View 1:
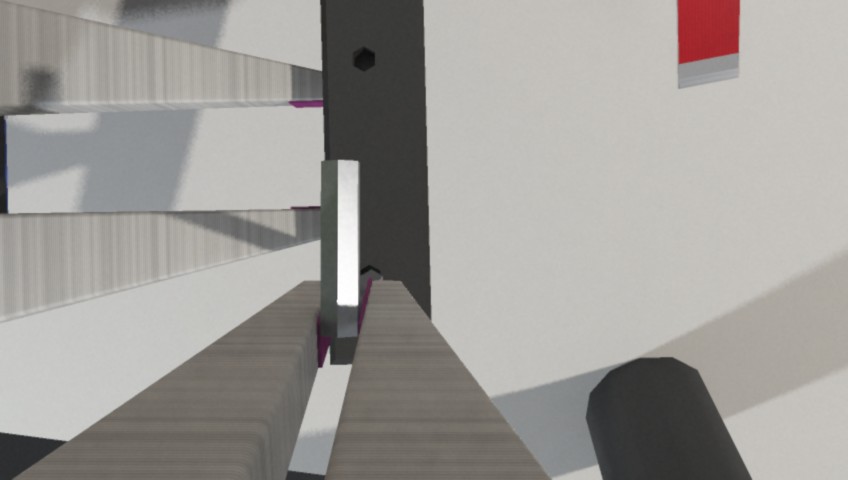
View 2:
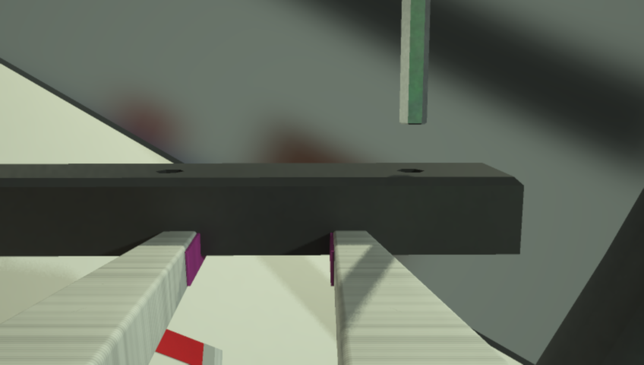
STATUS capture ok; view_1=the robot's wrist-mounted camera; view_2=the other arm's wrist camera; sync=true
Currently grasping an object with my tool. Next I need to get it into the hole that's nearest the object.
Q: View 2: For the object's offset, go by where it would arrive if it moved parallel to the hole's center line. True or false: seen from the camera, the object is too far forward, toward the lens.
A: False
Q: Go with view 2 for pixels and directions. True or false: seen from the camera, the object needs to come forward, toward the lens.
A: True
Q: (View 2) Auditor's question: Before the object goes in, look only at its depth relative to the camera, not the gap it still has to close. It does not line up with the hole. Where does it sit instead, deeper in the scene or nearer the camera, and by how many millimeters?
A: Deeper in the scene, 1 mm
